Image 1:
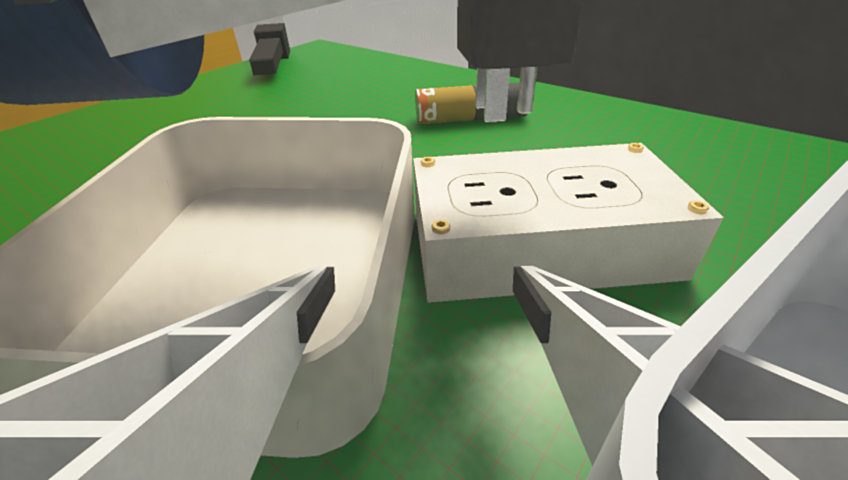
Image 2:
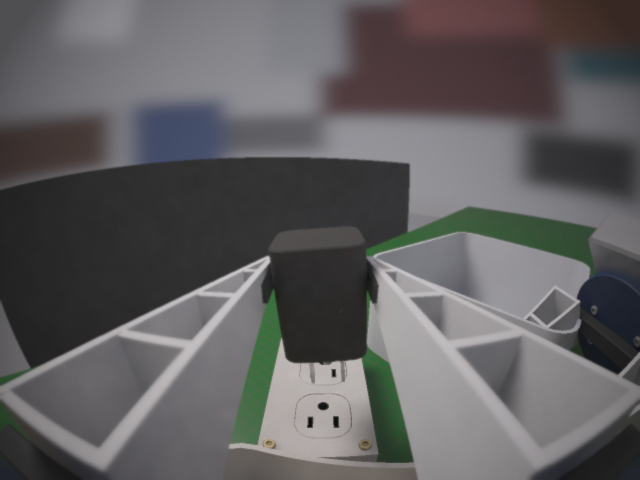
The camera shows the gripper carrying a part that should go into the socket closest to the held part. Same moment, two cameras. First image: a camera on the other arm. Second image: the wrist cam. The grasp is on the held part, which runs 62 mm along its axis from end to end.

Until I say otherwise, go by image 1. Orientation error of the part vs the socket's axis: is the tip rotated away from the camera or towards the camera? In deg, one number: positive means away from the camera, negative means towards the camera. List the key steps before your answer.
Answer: If it were straight, the part would be seen about 68° from end-on
It's seen about 71° from end-on
Its top leans 71 - 68 = 3° away from the camera, so its tip points towards the camera
Answer: -3

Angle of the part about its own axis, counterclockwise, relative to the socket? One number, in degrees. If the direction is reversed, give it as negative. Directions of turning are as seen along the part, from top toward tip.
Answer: +1

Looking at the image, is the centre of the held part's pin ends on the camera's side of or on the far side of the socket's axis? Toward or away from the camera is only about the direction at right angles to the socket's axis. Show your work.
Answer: Image 1: tip at (506,112), socket at (491,192)
Image 2: tip at (327,370), socket at (323,414)
Let g be the gap along the axis, d the offset away from image 1's camera, and s the offset to the right in image 1
s ≈ 2.3 mm
In image 1 it looks 25.0 mm out along the axis: 0.85 g + 0.53 d = 25.0
In image 2 it looks 2.3 mm across the axis (right is positive): -0.96 d + 0.27 s = 2.3
Solving: g = 30.5 mm, d = -1.7 mm
Answer: Camera's side

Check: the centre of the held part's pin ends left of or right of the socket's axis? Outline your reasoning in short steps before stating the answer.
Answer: Tip at (506,112), socket at (491,192)
Gap along the axis ≈ 30.6 mm
Pushed straight in, it lands at (498,195)
Its miss has a component of 6.6 px right
Scale that way ≈ 2.82 px/mm
Offset = 6.6 / 2.82 = 2.3 mm
Answer: Right
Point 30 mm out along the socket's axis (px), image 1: (498,112)
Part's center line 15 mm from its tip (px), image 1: (510,61)
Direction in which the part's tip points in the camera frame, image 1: [0.03, 0.82, 0.58]
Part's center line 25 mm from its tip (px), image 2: (324,325)
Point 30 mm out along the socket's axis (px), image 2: (322,374)
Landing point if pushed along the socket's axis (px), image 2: (327,411)
